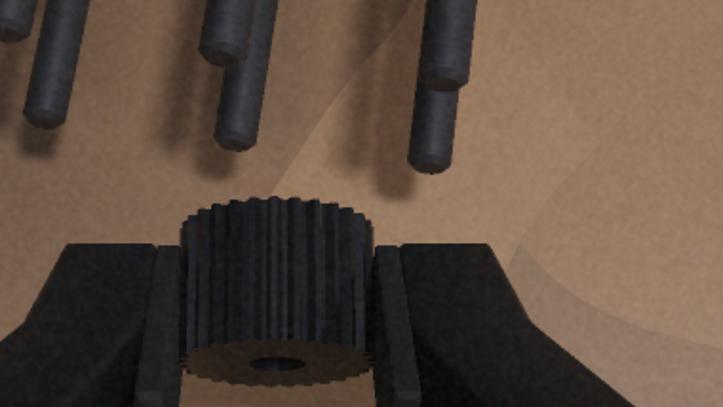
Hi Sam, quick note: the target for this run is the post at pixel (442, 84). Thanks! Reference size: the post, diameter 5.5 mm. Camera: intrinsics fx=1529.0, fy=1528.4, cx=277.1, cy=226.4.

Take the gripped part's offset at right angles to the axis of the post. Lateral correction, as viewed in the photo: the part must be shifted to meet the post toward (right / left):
Right

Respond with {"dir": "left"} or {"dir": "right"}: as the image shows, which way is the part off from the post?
{"dir": "left"}

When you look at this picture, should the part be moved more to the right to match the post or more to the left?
right

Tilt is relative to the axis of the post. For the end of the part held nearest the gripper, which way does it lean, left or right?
right

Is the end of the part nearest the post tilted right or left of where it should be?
left

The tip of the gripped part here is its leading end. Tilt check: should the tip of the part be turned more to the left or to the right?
right
